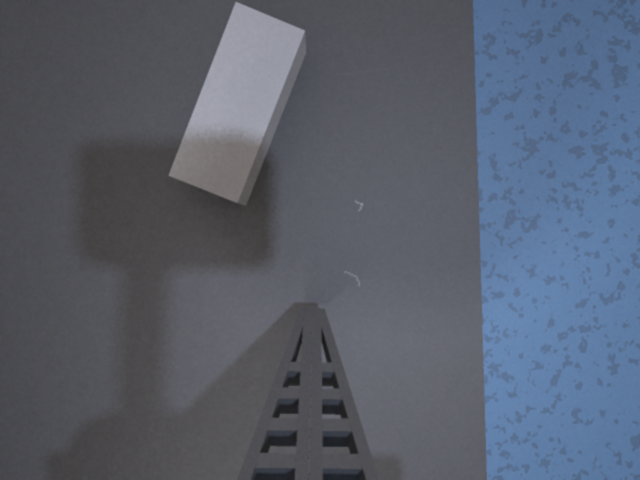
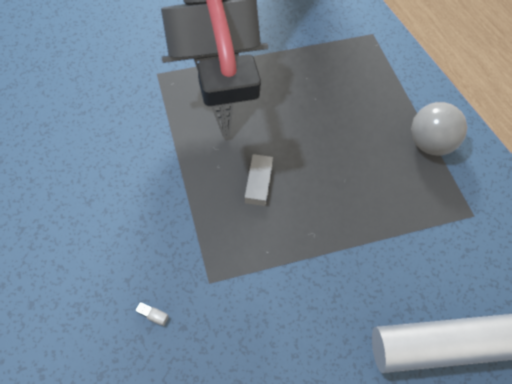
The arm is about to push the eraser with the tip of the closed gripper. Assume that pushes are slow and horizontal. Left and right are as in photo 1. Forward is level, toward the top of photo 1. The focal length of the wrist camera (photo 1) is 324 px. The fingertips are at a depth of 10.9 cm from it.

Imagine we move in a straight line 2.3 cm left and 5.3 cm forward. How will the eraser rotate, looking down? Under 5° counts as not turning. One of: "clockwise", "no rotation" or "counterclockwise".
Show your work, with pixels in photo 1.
The push goes from (312, 313) to (243, 154).
In photo 1, it goes mostly up.
The center of mass is at (241, 110).
The push's line passes left of the center of mass.
Pushing up, left of the center of mass, turns it clockwise.
Answer: clockwise
